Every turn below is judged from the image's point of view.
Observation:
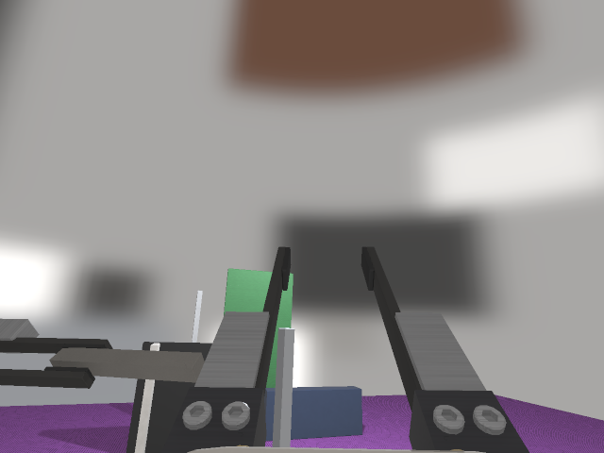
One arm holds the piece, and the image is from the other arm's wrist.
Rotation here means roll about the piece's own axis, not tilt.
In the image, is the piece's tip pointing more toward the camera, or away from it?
Toward

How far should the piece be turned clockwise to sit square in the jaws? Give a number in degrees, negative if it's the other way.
-10.7
